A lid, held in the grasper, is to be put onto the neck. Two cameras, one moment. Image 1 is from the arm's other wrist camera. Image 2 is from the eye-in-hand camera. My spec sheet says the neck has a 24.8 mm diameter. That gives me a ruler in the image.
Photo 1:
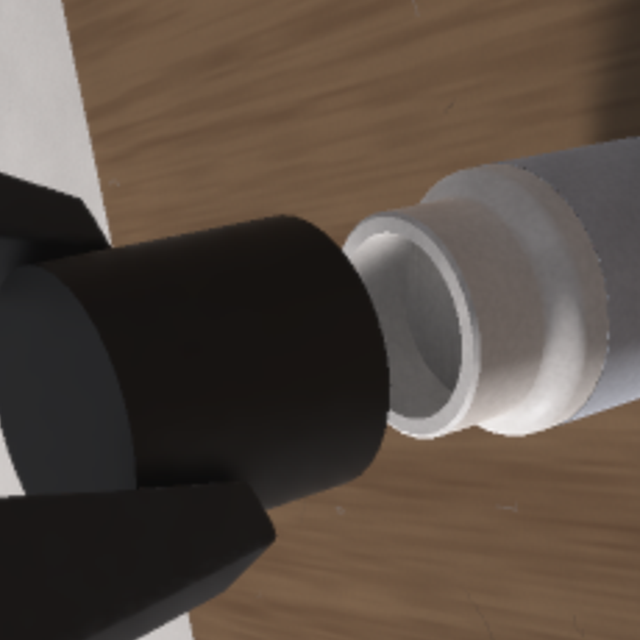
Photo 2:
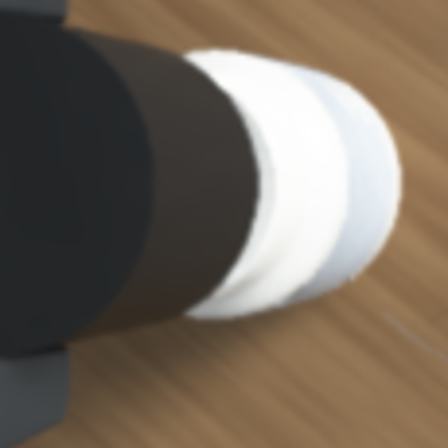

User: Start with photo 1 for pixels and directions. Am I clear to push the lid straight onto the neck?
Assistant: Yes. It's lined up and straight, so slide it straight on.
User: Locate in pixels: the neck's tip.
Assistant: (399, 327)
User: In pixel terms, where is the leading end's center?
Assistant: (305, 351)
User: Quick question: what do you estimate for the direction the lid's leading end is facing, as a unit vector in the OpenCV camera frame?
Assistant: [0.78, -0.22, 0.59]
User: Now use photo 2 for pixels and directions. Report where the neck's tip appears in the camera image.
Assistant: (170, 185)
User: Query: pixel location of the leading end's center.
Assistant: (124, 185)
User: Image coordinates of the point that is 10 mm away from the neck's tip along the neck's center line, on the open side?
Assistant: (134, 185)
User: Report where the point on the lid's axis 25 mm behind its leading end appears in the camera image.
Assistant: (9, 184)
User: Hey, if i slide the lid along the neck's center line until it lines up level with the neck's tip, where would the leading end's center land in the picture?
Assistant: (169, 185)
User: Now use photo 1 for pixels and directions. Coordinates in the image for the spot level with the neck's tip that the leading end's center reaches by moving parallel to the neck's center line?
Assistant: (399, 326)
